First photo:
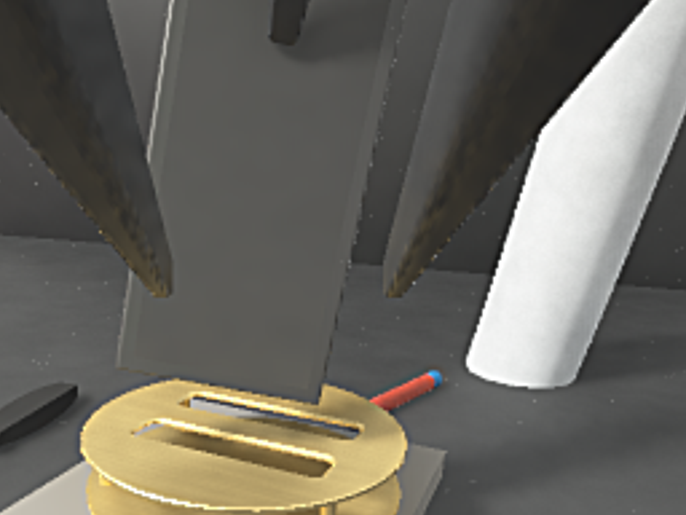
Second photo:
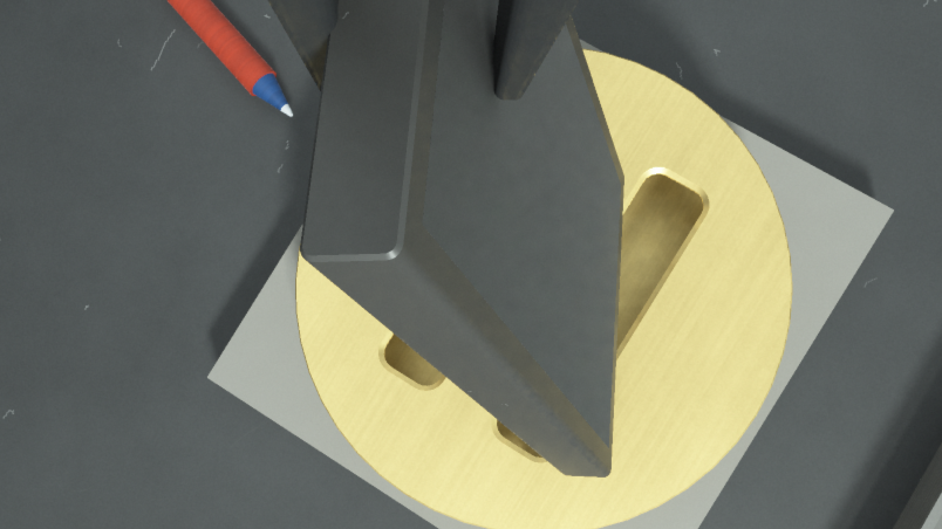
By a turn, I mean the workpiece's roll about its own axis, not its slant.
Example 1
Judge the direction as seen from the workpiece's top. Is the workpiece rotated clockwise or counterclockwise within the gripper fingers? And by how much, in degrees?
clockwise, 6 degrees
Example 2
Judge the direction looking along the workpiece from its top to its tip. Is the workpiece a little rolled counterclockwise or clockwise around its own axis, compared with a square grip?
clockwise
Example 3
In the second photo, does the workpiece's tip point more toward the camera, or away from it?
away
